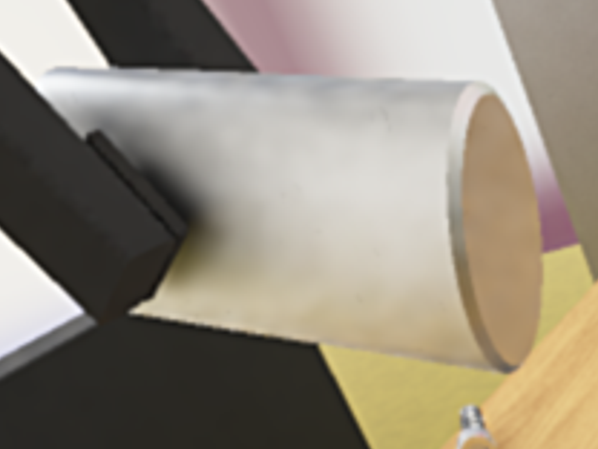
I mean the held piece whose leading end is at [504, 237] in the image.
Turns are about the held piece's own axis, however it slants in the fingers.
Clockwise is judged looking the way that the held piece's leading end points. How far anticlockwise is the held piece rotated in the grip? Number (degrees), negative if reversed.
6

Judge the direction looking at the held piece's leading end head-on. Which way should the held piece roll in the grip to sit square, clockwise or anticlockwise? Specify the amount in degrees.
anticlockwise, 6°

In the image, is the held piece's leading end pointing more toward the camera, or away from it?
toward
